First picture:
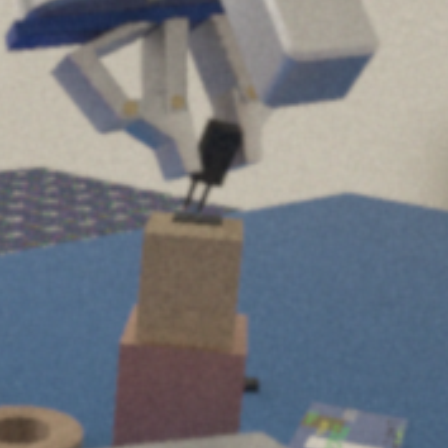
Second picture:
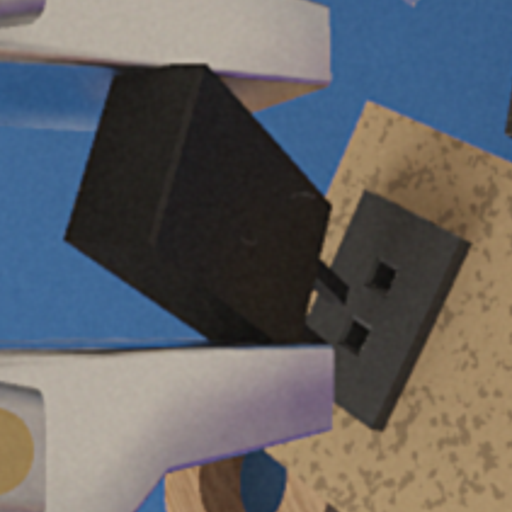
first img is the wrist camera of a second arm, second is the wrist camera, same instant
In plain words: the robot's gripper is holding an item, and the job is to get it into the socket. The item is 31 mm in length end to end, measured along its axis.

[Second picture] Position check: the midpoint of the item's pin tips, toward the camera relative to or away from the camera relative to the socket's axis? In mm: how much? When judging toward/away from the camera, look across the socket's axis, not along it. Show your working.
The second picture: tip at [331, 326], socket at [368, 306]
The first picture: tip at [191, 209], socket at [198, 216]
Let g be the gap along the axis, d the offset away from the second picture's camera, and s the offset downward in the second picture
s ≈ 2.2 mm
In the second picture it looks 2.4 mm out along the axis: 0.65 g + 0.76 d - 0.01 s = 2.4
In the first picture it looks 2.3 mm out along the axis: 0.98 g + 0.19 d - 0.04 s = 2.3
Solving: g = 2.2 mm, d = 1.3 mm
Answer: away, 1.3 mm
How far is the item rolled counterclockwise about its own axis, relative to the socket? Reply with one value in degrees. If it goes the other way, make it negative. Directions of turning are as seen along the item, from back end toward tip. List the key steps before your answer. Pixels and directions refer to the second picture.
Across its tip, its midline runs from [321, 366] to [340, 286]
Matched to the socket, that would run from [307, 361] to [354, 291]
So it's rolled about 23° counterclockwise
Answer: 23
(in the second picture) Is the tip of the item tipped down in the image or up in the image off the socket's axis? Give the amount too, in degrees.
down, 13°
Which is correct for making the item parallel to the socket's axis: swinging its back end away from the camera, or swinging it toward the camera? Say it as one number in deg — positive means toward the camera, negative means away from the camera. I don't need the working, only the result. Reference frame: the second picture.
-17
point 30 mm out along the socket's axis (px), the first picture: [206, 125]
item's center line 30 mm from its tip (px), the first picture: [225, 128]
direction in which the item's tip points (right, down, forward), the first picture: [-0.36, 0.86, 0.35]
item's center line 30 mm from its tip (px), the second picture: [143, 158]
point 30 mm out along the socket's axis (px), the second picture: [54, 223]
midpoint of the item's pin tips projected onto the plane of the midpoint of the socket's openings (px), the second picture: [349, 330]
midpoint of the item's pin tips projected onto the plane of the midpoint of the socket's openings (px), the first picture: [191, 215]
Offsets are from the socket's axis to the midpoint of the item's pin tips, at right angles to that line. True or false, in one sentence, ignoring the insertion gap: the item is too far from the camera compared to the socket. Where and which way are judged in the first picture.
True, it is too far from the camera.
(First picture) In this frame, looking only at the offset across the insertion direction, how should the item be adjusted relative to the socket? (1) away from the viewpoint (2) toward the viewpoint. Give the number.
2
